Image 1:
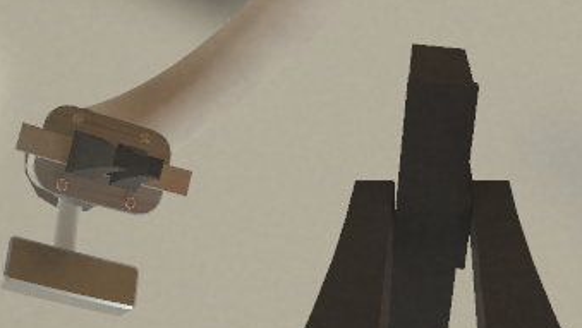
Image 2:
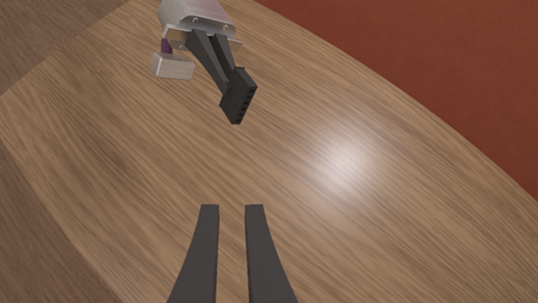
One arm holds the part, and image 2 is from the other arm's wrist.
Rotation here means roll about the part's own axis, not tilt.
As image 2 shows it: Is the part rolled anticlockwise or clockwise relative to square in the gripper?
anticlockwise
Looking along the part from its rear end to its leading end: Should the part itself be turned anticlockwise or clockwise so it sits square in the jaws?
anticlockwise
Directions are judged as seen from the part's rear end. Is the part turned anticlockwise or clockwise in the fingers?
clockwise
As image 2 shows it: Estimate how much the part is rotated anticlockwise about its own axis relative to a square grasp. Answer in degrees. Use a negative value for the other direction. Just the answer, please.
5.8
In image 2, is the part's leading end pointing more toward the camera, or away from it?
toward
